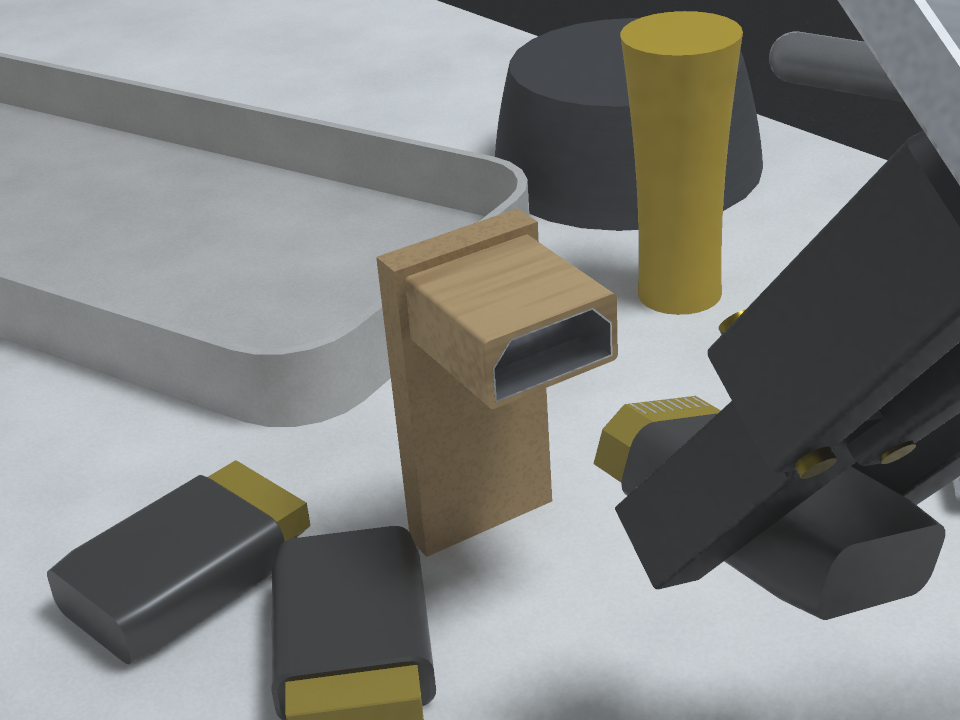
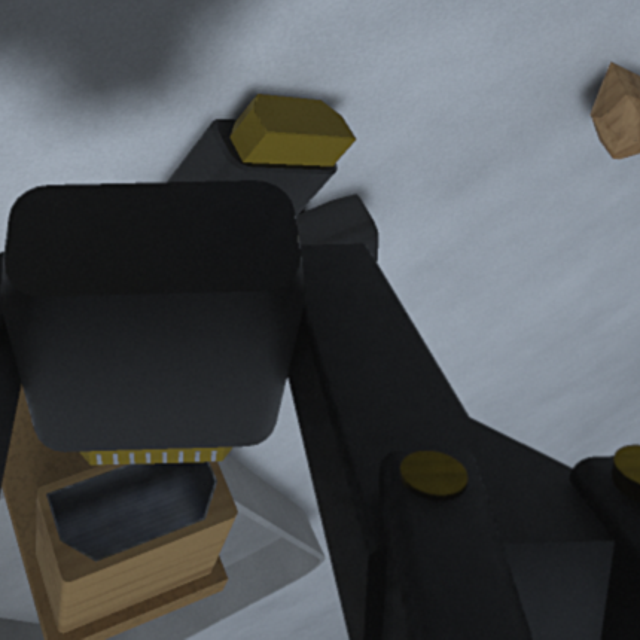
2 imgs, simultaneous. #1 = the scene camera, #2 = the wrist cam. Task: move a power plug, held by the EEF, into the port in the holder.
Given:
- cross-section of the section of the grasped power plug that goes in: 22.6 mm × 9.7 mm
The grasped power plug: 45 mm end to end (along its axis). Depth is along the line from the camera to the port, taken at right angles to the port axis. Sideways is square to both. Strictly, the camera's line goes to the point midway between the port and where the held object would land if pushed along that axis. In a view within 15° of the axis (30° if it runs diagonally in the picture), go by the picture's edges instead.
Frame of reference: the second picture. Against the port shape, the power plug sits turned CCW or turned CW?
CW
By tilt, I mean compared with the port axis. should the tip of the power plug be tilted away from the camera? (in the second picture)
no
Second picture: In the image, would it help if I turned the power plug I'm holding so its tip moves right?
No
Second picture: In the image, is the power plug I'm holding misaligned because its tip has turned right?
Yes
